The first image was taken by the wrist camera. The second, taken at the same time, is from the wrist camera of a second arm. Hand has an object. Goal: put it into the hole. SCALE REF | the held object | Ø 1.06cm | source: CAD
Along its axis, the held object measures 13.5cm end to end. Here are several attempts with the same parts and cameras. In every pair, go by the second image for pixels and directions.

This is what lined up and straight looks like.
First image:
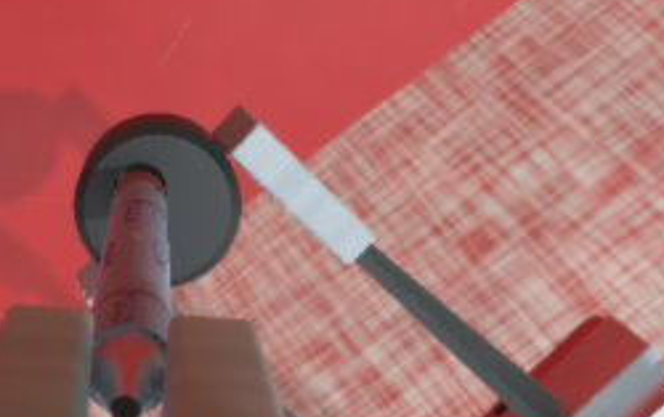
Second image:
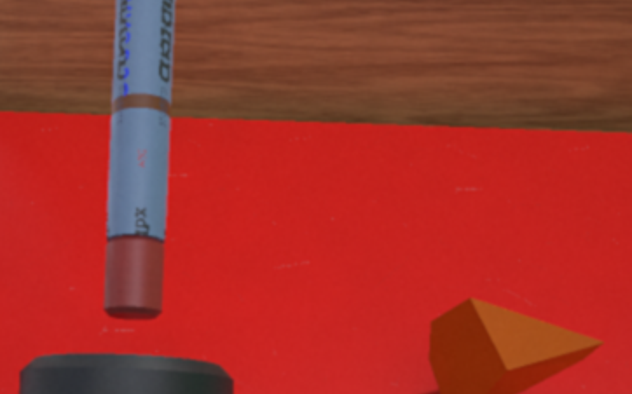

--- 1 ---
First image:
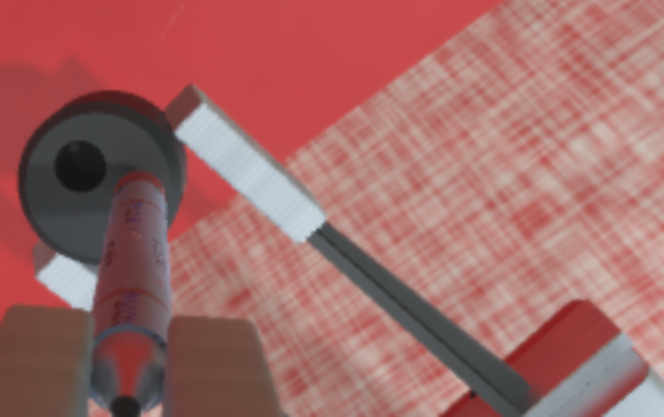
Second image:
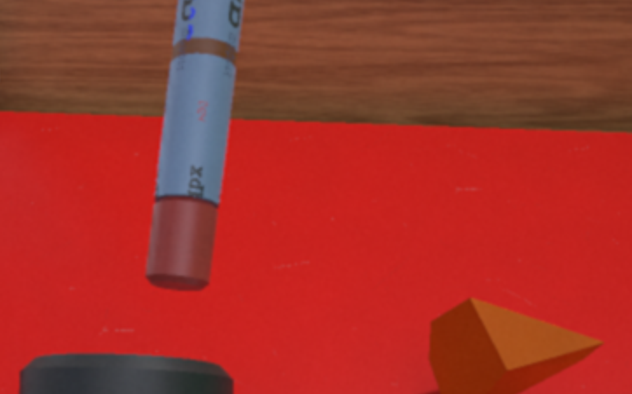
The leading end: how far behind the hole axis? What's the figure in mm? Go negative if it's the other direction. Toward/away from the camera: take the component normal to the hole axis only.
-12.5

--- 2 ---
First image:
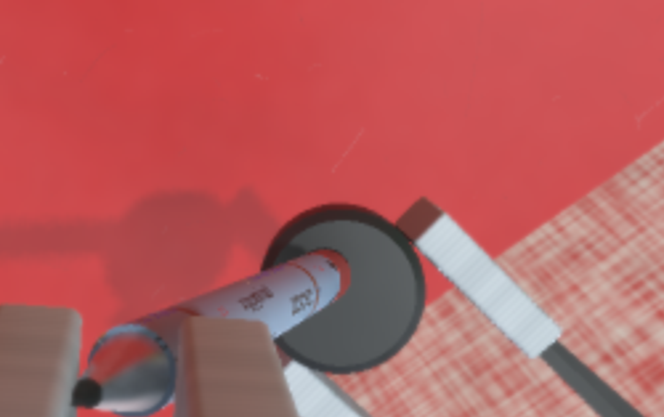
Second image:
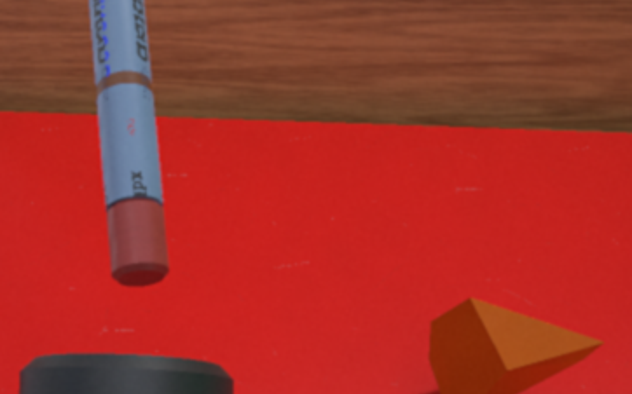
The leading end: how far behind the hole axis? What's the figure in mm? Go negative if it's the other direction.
1.1

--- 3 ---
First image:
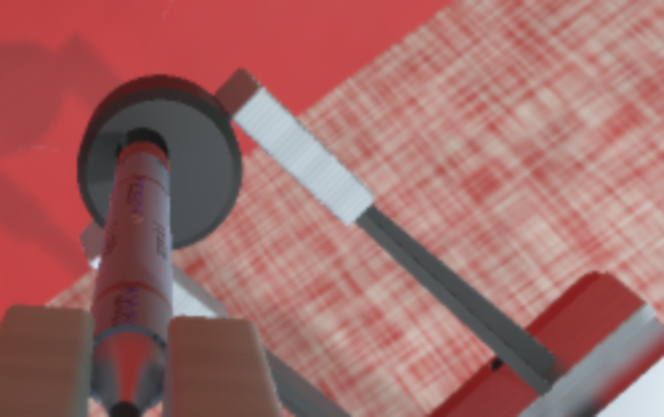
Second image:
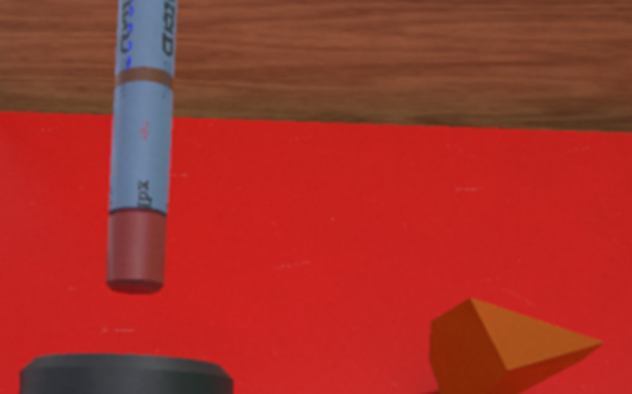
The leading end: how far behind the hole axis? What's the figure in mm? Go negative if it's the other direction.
-0.1

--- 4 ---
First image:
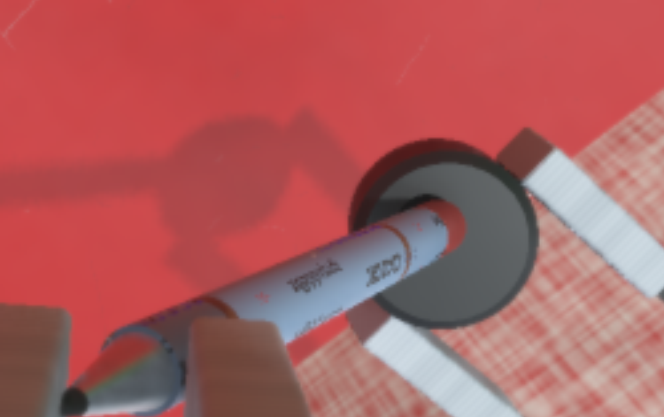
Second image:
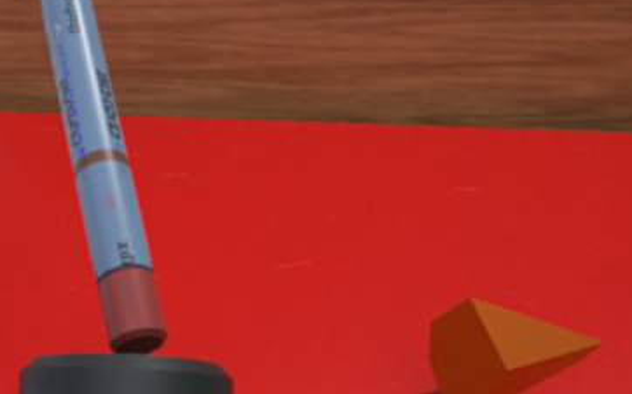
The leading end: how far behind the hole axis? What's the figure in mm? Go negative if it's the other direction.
-1.8

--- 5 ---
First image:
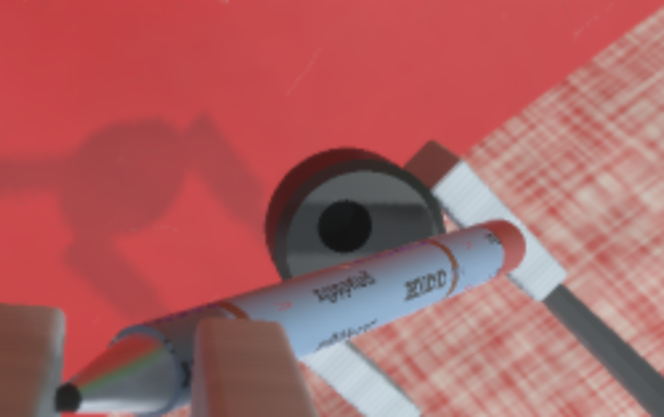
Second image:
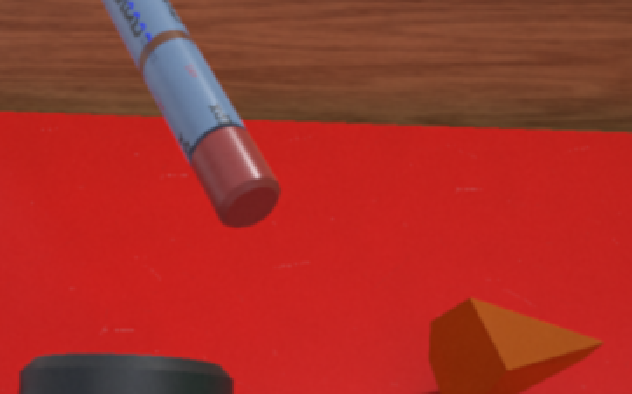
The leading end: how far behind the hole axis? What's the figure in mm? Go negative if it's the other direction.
-16.8
